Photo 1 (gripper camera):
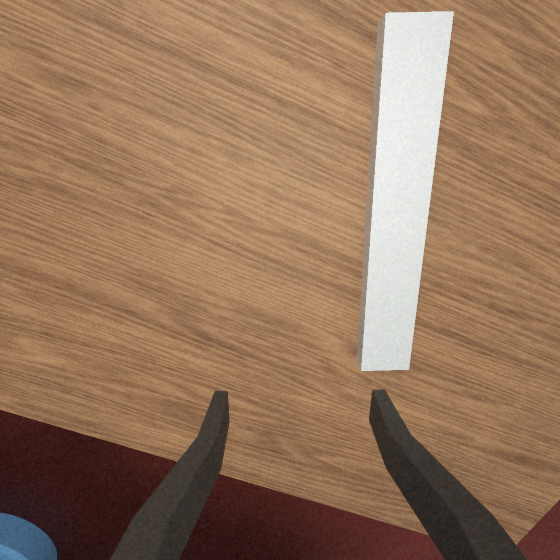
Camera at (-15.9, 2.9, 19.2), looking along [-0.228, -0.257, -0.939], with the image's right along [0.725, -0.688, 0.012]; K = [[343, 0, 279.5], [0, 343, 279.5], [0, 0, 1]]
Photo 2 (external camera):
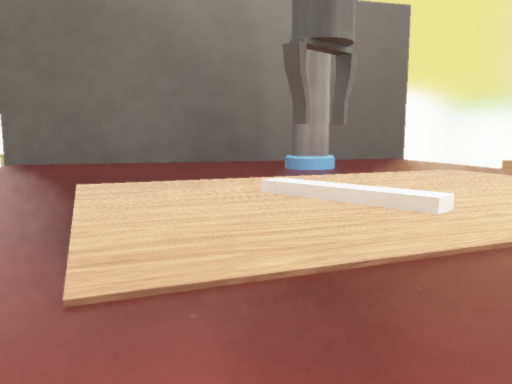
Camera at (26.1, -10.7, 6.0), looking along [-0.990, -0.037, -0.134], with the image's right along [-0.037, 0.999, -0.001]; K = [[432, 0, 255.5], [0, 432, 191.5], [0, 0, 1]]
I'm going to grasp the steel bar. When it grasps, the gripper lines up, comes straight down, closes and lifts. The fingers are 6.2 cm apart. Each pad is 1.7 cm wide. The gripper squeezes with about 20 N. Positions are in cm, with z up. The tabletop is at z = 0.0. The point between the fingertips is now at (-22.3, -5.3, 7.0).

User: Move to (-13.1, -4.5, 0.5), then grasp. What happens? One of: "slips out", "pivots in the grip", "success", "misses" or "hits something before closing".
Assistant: success
